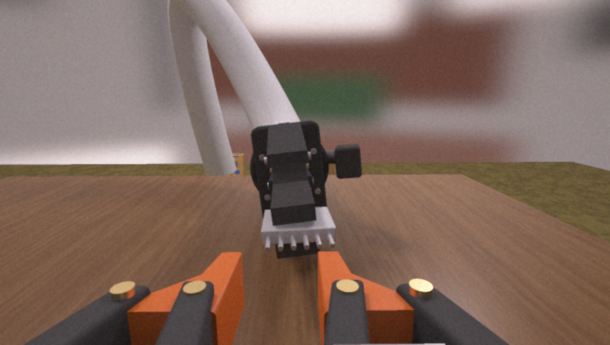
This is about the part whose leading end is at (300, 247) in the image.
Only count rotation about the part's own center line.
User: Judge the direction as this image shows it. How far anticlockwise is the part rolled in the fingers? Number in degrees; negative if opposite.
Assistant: -4
